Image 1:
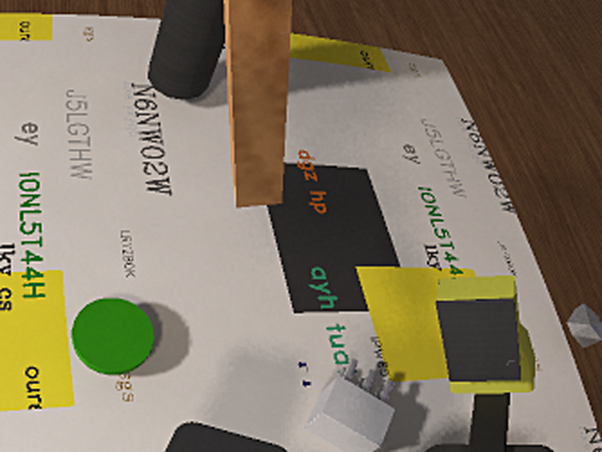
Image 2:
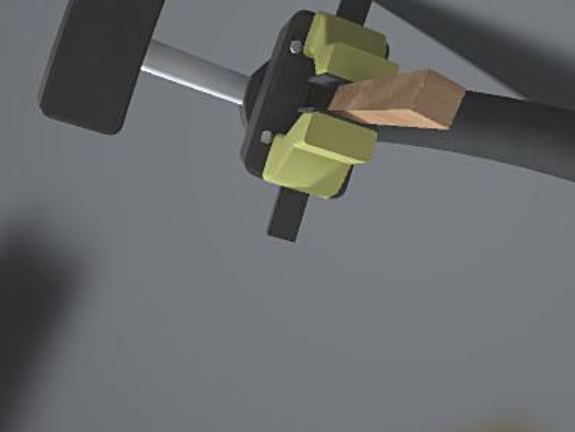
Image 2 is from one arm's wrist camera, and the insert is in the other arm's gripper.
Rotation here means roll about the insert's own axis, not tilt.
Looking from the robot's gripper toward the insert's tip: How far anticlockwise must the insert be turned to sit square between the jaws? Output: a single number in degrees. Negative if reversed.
-7
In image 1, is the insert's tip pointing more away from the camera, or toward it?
away
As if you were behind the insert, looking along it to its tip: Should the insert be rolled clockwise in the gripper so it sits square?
yes
